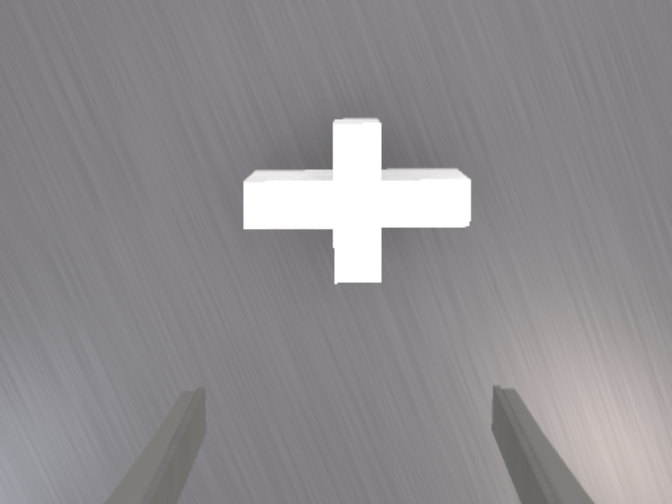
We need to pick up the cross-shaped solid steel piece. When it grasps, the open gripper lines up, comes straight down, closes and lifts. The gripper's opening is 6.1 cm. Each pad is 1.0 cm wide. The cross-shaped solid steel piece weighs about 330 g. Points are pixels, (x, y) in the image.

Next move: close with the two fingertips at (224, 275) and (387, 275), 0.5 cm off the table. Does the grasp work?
No
